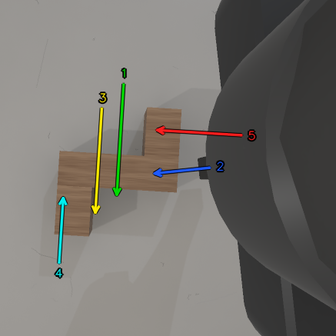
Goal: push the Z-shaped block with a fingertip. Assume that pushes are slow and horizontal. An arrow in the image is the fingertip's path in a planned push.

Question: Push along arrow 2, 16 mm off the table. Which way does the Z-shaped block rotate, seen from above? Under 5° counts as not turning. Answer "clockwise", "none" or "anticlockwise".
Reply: none
